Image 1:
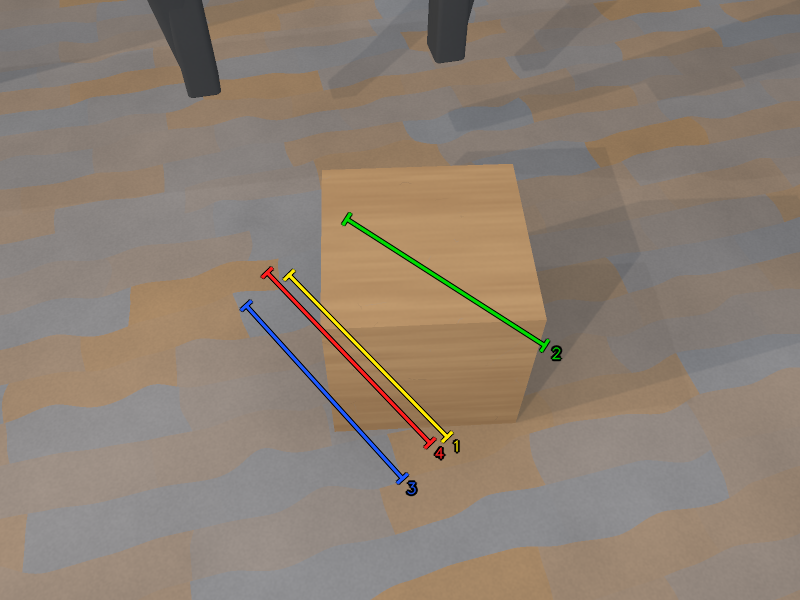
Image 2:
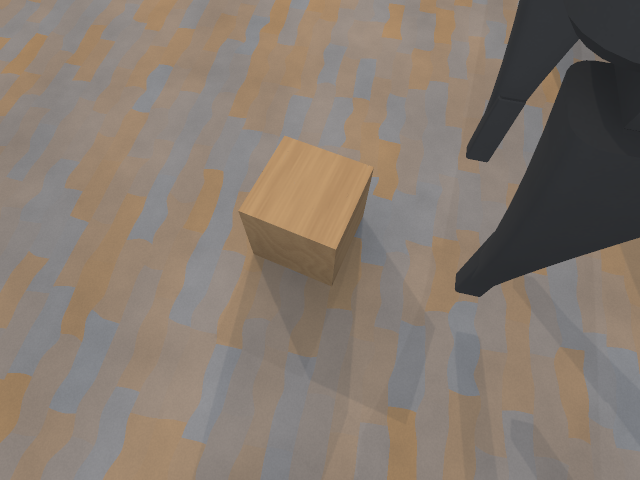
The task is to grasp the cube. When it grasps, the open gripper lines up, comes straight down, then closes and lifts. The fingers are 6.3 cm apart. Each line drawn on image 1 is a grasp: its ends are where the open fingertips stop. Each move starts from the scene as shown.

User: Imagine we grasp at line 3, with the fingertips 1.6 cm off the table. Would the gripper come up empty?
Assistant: Yes.

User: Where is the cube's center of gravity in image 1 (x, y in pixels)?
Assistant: (421, 300)

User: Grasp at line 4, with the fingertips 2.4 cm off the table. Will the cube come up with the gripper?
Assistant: No.
